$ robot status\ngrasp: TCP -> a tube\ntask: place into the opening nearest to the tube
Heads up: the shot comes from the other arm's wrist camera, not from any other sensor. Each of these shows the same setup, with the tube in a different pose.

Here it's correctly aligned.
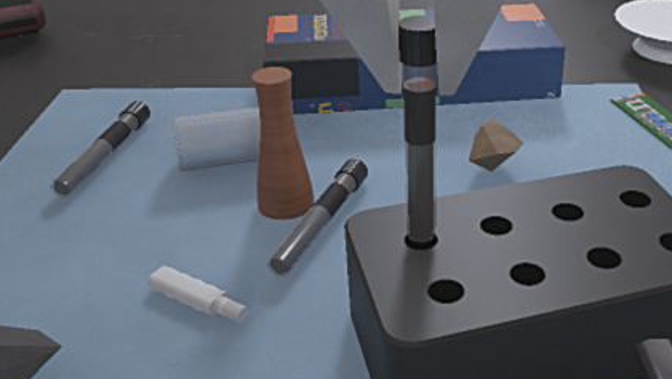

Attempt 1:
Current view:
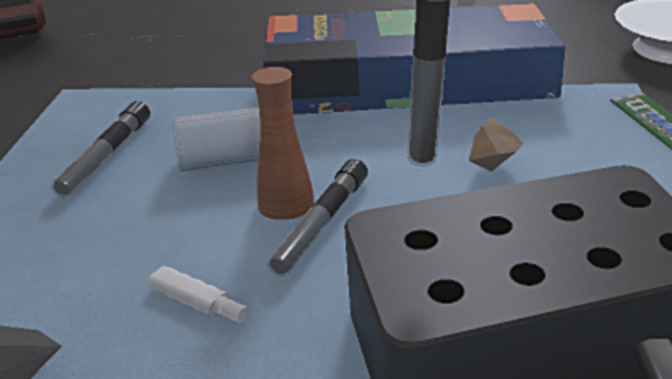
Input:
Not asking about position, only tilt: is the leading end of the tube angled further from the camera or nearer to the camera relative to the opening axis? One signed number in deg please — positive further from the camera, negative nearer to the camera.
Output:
+1
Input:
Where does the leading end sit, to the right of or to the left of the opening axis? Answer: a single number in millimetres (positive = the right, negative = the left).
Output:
+0.4
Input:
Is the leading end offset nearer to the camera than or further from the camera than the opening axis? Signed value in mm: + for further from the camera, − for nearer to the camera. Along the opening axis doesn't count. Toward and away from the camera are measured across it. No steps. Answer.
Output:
+2.9
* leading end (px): (421, 159)

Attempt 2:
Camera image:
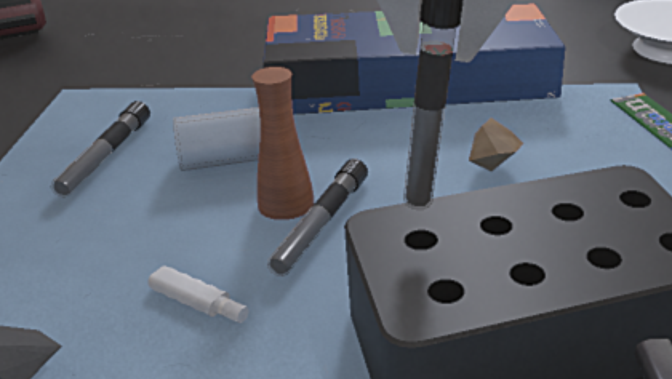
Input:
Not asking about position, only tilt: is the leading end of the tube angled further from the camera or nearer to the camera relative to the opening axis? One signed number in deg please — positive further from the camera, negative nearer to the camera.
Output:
+1
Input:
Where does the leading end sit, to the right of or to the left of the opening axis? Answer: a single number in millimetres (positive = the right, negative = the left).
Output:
-0.9
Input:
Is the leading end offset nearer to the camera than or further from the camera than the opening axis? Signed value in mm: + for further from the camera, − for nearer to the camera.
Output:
+1.4
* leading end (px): (417, 202)

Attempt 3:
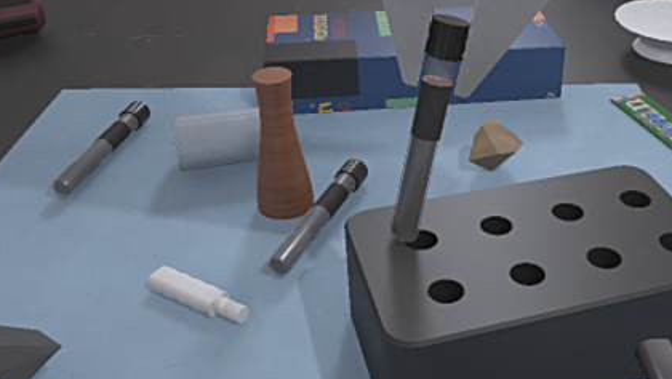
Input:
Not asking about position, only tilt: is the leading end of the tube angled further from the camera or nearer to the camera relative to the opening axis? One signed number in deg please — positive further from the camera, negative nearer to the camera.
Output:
-8
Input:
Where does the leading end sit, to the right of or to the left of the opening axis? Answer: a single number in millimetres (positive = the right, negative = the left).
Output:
-5.2
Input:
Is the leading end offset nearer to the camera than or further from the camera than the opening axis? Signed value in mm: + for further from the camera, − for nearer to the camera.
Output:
+0.7
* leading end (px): (402, 235)

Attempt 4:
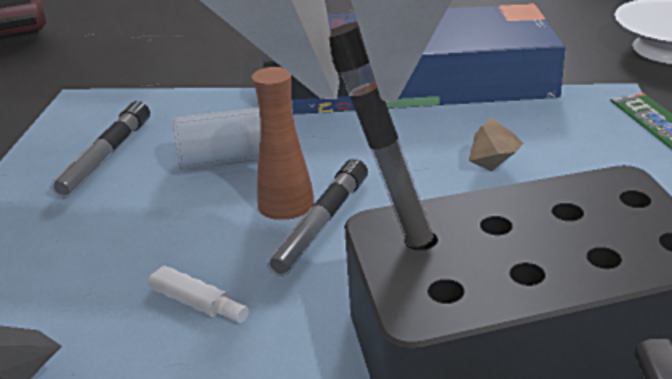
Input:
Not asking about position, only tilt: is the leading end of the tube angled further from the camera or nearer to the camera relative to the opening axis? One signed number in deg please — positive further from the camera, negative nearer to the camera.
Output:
-7
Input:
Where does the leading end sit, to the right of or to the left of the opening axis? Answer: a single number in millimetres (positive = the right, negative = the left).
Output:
-0.2
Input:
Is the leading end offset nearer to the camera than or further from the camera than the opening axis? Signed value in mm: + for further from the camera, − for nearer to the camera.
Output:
-1.7
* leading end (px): (420, 239)

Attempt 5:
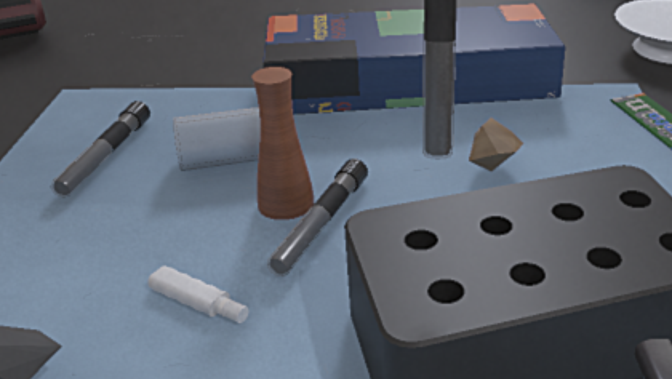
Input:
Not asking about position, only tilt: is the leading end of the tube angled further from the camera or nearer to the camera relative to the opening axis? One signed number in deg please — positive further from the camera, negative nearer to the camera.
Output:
-11
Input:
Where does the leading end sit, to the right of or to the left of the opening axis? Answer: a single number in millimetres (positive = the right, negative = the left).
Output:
+4.6
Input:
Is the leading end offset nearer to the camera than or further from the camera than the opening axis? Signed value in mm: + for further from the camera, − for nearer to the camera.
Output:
+0.8
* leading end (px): (437, 154)

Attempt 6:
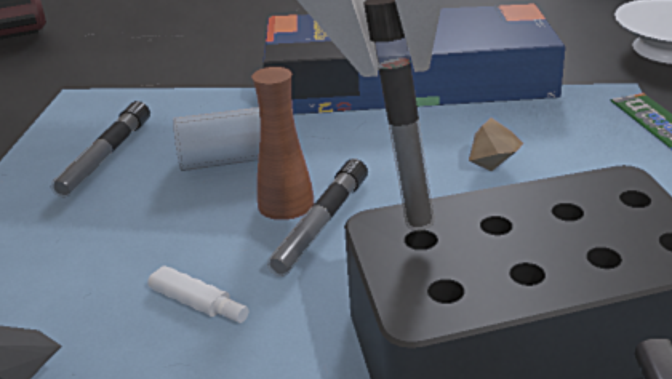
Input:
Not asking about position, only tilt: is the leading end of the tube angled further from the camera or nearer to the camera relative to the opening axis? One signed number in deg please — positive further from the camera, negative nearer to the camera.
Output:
-8
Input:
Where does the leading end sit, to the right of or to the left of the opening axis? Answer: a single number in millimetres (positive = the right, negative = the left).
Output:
-0.1
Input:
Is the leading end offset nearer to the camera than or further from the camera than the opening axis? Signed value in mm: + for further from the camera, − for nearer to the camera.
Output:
-1.4
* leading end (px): (420, 224)

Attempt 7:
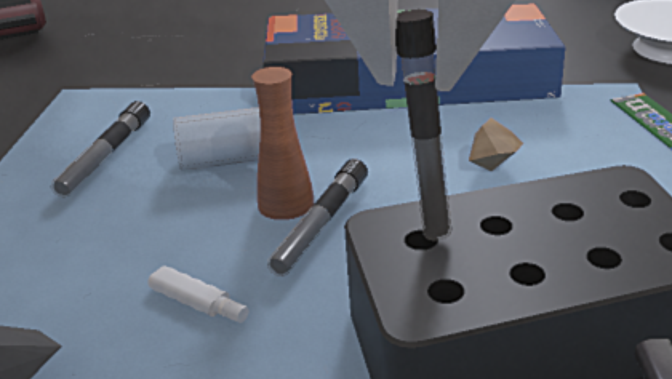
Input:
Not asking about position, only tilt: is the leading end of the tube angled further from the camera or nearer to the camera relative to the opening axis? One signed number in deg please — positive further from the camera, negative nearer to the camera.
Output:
-5
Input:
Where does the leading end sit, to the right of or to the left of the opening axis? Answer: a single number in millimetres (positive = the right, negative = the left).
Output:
+4.7
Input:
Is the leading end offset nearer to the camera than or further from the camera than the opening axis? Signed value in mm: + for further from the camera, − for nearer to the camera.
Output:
-0.7
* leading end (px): (437, 233)
